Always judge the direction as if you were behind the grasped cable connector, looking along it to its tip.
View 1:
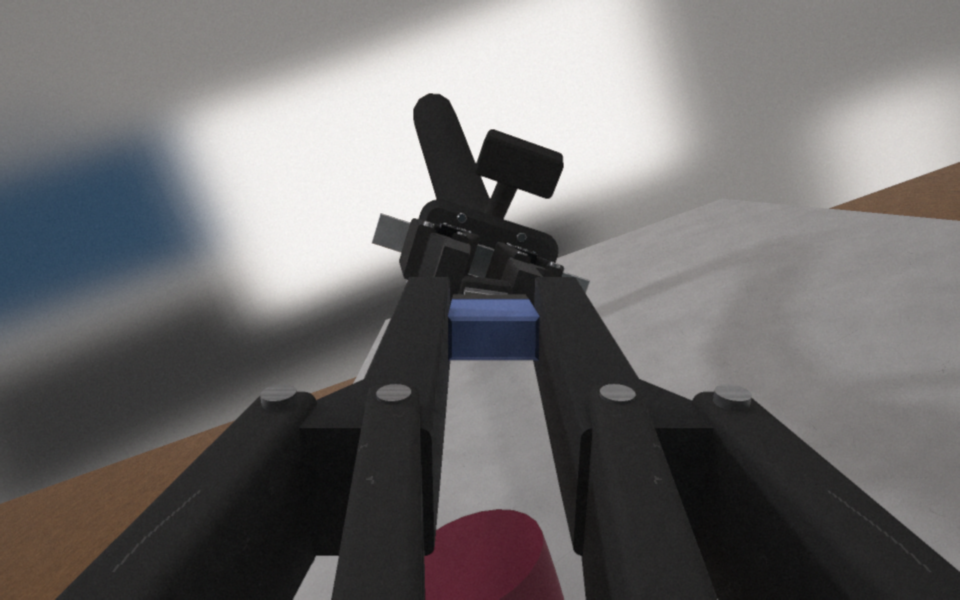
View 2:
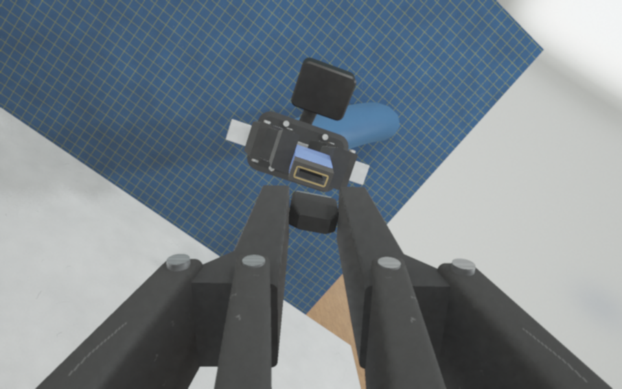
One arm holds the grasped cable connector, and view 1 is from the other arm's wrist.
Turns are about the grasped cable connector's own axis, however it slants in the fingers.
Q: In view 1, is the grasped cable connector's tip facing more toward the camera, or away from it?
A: toward
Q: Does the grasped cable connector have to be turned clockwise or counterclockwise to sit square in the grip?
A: counterclockwise
